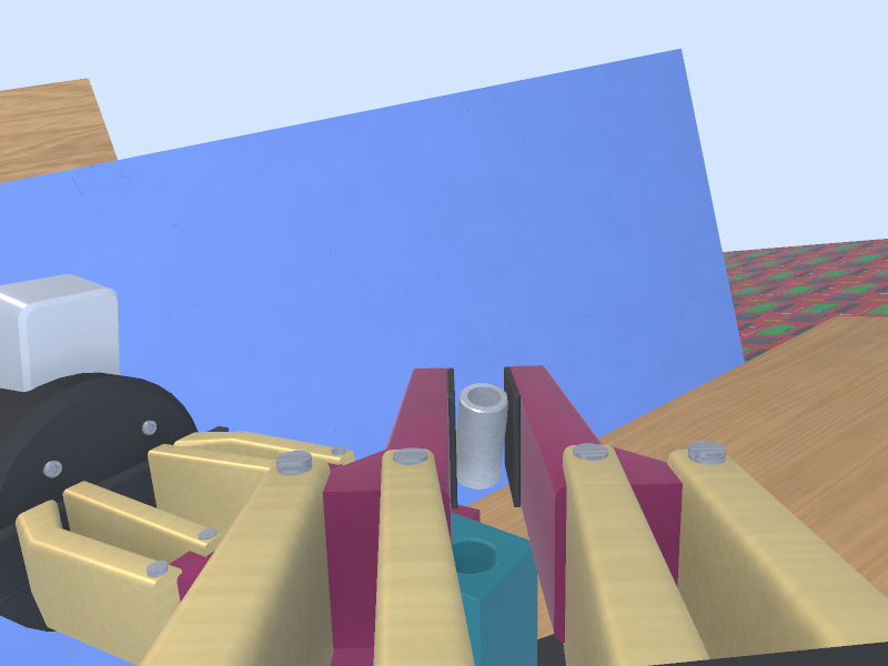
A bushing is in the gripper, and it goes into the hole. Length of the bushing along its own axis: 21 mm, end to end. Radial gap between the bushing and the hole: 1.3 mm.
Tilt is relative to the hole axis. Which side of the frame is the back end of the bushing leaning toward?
Right

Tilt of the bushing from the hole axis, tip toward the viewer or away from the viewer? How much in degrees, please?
Away, 15.1°

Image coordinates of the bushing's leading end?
[477, 472]

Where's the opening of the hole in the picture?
[469, 554]

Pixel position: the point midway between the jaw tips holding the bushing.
[479, 416]

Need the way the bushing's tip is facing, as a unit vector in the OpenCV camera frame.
[-0.05, 0.87, 0.50]

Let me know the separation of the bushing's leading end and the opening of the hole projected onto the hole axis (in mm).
20.3 mm

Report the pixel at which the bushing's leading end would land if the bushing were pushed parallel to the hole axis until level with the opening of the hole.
[478, 554]

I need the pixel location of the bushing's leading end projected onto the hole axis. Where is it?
[467, 473]

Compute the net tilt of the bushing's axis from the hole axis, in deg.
15.8°
